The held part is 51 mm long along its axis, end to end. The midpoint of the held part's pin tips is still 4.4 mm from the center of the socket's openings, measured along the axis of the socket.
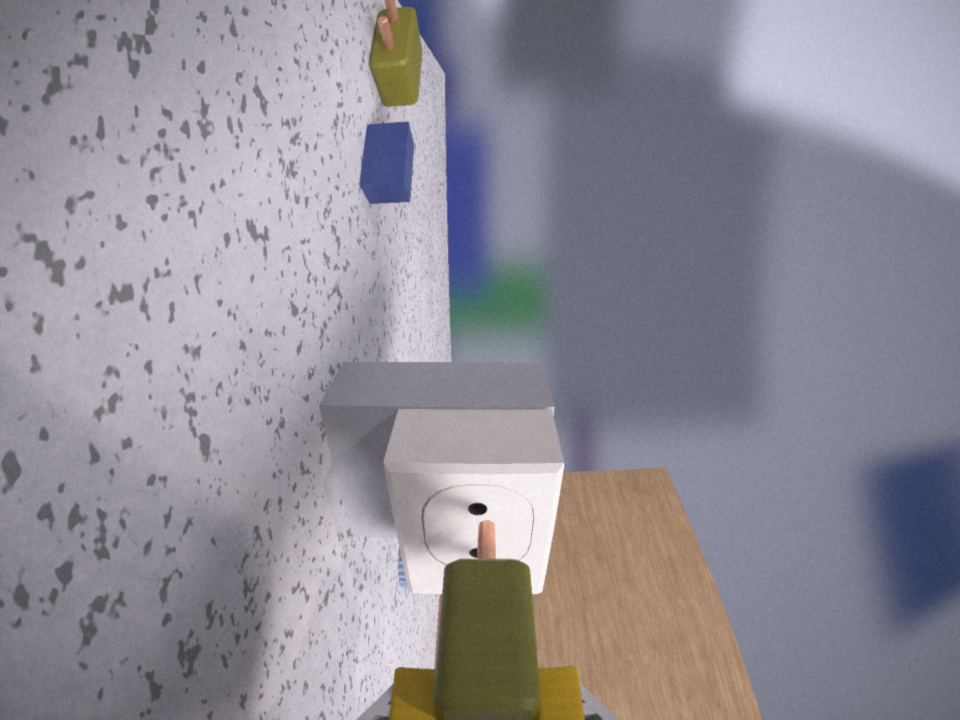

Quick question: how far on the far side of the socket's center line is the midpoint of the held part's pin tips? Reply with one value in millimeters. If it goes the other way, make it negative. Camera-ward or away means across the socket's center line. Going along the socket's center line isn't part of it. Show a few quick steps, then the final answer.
Tip at (486, 546), socket at (477, 532)
Gap along the axis ≈ 4.4 mm
Pushed straight in, it lands at (486, 534)
Its miss has a component of 2.2 px away from the camera
Scale that way ≈ 2.29 px/mm
Offset = 2.2 / 2.29 = 1.0 mm
So: +1.0
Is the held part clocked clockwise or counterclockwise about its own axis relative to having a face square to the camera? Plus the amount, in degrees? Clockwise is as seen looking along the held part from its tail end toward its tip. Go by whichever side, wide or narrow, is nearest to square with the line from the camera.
clockwise, 1°
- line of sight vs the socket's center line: 50°
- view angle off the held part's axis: 52°
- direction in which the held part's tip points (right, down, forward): [0.01, -0.46, 0.89]
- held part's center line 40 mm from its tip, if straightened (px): (487, 685)
